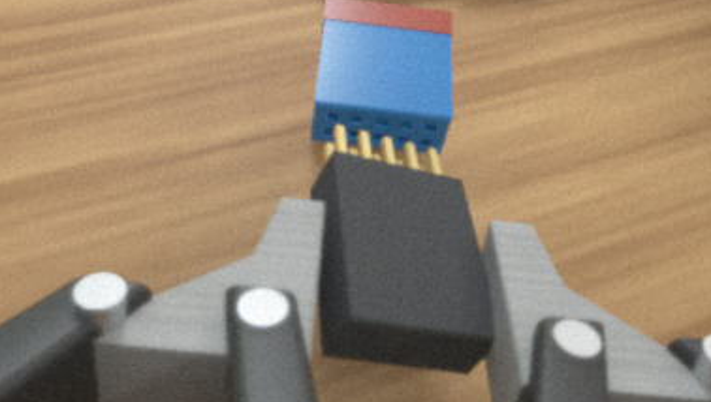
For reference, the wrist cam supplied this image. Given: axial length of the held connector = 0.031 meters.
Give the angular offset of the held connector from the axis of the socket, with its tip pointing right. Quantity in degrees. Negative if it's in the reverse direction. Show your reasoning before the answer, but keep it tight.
Tip at [380, 148]
30 mm back along its center line: [413, 343]
If it were straight, that would be at [369, 359]
The difference has a component of 42.2 px right
At about 8.97 px/mm, that's 42.2 / 8.97 = 4.7 mm
Its rear end leans asin(4.7 / 30) = 9° that way, so its tip points left
=> -9

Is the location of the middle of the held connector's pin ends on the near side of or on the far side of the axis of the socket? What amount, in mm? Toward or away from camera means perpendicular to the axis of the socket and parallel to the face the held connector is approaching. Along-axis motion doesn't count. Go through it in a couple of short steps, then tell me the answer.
Tip at [380, 148], socket at [379, 130]
Gap along the axis ≈ 4.6 mm
Pushed straight in, it lands at [381, 122]
Its miss has a component of 7.9 px to the near side
Scale that way ≈ 4.39 px/mm
Offset = 7.9 / 4.39 = 1.8 mm
=> near side, 1.8 mm

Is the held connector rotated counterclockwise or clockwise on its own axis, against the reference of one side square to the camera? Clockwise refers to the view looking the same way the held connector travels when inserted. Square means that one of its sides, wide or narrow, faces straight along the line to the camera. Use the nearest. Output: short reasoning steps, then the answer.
Across its tip, its midline runs from [330, 136] to [428, 160]
Square to the camera, that would run from [326, 157] to [434, 139]
So it's rolled about 32° clockwise
=> clockwise

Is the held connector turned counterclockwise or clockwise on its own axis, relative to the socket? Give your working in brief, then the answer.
Across its tip, its midline runs from [330, 136] to [428, 160]
Matched to the socket, that would run from [326, 148] to [433, 148]
So it's rolled about 18° clockwise
=> clockwise

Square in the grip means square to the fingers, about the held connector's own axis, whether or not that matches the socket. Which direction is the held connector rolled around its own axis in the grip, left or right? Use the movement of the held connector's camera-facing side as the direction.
right

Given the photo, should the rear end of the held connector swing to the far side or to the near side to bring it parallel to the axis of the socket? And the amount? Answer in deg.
far side, 7°

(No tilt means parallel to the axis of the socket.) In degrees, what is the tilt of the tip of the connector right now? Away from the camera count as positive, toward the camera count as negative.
+7°
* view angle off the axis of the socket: 51°
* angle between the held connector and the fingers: 14°
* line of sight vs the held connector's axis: 46°
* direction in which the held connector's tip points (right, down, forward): [-0.11, -0.69, 0.71]
